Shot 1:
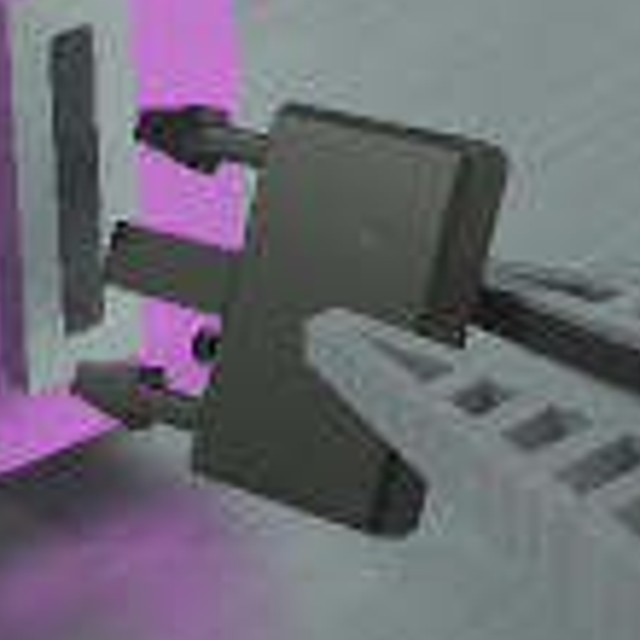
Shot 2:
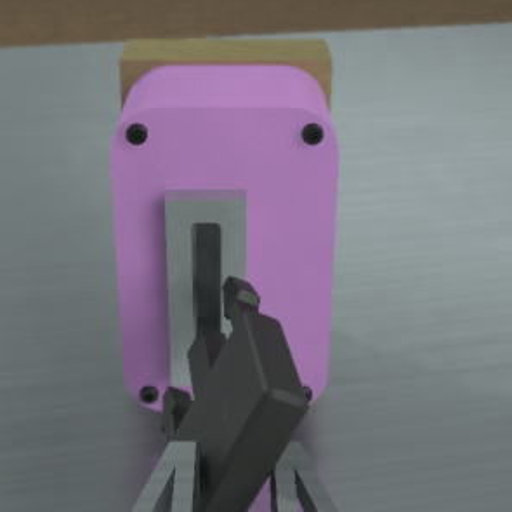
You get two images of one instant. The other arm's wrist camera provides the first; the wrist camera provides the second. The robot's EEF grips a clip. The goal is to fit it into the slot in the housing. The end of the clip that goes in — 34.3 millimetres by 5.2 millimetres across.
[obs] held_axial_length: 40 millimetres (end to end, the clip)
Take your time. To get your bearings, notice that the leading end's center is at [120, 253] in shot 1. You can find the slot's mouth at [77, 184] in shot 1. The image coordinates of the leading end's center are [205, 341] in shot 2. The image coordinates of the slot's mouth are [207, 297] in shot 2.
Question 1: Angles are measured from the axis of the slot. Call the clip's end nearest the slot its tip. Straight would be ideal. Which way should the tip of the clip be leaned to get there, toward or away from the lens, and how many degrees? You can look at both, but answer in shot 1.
Away from the lens, 5°
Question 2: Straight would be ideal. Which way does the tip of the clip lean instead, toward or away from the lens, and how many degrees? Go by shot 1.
Toward the lens, 5°
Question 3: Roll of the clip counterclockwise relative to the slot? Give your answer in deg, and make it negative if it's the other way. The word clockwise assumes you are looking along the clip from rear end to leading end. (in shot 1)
-27
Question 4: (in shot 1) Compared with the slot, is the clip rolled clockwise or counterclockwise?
Clockwise
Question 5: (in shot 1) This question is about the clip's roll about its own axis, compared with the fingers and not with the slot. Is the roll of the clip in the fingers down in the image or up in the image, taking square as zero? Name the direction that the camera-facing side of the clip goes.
Up
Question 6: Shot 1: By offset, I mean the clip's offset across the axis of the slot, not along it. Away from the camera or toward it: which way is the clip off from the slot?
away
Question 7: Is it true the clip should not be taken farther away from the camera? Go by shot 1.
Yes
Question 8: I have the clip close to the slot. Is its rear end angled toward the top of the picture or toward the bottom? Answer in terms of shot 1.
Top
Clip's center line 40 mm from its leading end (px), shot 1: [444, 343]
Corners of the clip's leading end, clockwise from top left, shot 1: [140, 107], [170, 115], [100, 397], [69, 393]
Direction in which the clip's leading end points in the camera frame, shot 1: [-0.65, -0.19, 0.74]
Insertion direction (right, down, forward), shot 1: [-0.54, -0.28, 0.79]
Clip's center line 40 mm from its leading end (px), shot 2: [233, 494]
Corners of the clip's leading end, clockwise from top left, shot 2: [228, 274], [251, 283], [183, 406], [161, 398]
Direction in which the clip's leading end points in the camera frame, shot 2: [-0.14, -0.30, 0.94]
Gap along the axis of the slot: 7 mm
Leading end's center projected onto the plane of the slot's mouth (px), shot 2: [206, 321]
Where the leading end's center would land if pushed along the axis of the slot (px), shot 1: [79, 234]
